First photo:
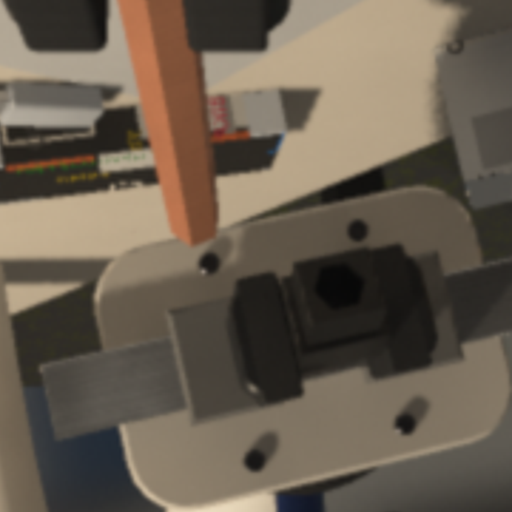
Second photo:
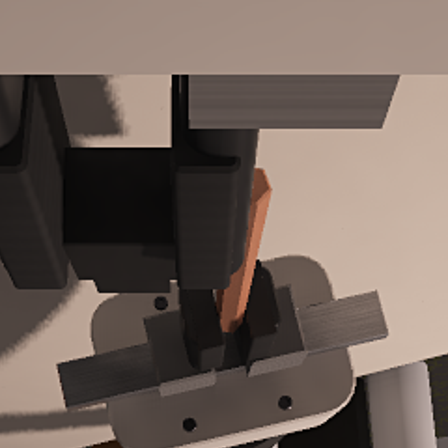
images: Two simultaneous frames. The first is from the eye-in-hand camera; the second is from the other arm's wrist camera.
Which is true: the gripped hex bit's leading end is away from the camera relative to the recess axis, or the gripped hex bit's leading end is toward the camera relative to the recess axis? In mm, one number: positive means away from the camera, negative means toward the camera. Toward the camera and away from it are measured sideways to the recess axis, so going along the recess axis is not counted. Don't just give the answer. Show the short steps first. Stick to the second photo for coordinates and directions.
The second photo: tip at (249, 184), recess at (135, 262)
The first photo: tip at (195, 224), recess at (339, 285)
Let g be the gap along the axis, d the offset away from the second photo's camera, and s the offset to the right in the second photo
s ≈ 19.7 mm
In the second photo it looks -8.5 mm out along the axis: 0.37 g - 0.91 d + 0.2 s = -8.5
In the first photo it looks 4.5 mm out along the axis: 0.32 g + 0.85 d - 0.41 s = 4.5
Solving: g = 1.4 mm, d = 14.3 mm
=> +14.3
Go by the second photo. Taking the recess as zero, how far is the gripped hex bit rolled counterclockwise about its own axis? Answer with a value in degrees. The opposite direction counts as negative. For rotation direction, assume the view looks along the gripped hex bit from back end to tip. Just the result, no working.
+10
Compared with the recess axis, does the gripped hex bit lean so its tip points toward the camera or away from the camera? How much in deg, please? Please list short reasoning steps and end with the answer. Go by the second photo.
Tip at (249, 184)
50 mm back along its center line: (234, 284)
If it were straight, that would be at (234, 284)
The difference has a component of 0.0 px toward the camera
At about 3.94 px/mm, that's 0.0 / 3.94 = 0.0 mm
Its back end leans asin(0.0 / 50) = 0° that way
=> 0°
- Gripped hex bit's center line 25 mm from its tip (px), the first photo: (184, 155)
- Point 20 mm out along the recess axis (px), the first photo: (349, 240)
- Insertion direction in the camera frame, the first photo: [-0.03, 0.31, 0.95]
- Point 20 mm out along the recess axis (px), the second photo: (144, 300)
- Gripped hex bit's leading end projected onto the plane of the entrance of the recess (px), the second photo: (250, 180)
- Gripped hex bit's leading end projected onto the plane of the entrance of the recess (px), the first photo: (196, 227)
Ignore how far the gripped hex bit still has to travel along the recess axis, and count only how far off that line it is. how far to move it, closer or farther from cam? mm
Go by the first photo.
closer, 9.4 mm
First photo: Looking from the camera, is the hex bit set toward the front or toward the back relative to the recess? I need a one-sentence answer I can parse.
It is set toward the back.
